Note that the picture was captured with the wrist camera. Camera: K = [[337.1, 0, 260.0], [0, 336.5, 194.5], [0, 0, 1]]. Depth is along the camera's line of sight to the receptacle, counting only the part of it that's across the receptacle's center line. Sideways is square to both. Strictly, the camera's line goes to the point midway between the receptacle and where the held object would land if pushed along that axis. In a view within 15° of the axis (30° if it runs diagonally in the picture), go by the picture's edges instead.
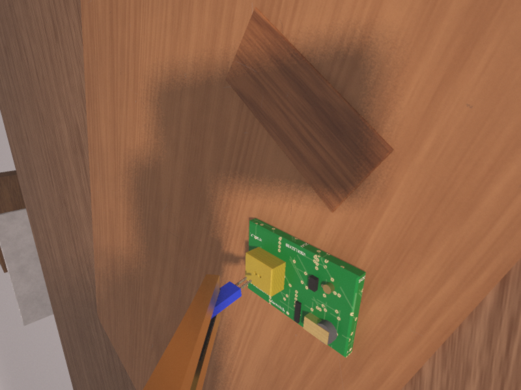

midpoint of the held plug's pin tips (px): [248, 279]
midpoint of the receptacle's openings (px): [257, 274]
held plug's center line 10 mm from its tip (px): [229, 293]
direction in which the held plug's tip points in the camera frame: [0.69, -0.36, 0.63]
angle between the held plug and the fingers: 38°
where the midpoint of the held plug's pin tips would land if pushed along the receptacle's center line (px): [257, 274]
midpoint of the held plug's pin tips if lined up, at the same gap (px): [248, 279]
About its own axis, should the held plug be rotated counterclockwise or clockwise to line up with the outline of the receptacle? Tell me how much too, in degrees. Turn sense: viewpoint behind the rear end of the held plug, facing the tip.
Hard to tell from this view: somewhere between 36° clockwise and 8° counterclockwise. I'd look again from closer, or from another side.
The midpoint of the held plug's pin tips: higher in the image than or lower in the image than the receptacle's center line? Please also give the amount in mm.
0 mm
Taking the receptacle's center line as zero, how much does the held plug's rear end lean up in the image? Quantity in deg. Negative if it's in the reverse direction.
-7
